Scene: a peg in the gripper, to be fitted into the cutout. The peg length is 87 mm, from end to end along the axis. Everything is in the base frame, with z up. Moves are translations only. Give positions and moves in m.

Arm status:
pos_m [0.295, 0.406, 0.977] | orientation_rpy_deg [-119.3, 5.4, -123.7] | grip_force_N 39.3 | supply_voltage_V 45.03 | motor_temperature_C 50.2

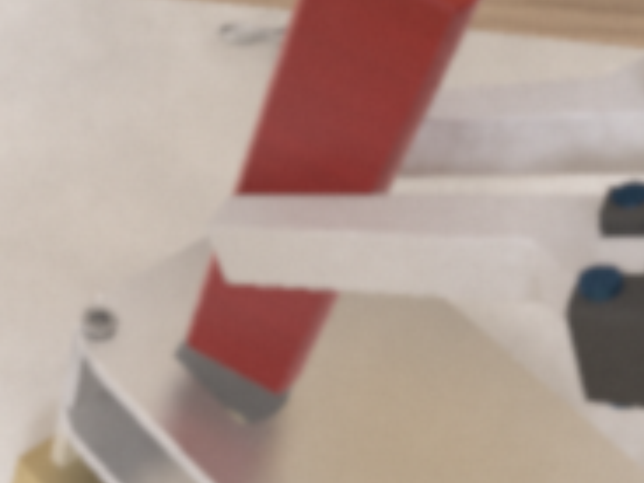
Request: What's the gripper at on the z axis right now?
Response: 0.977
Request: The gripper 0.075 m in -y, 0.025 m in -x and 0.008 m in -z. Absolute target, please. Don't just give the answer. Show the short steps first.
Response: Now at [0.295, 0.406, 0.977]
Move by [-0.025, -0.075, -0.008]
x: 0.295 - 0.025 = 0.270
y: 0.406 - 0.075 = 0.331
z: 0.977 - 0.008 = 0.969
Answer: [0.270, 0.331, 0.969]
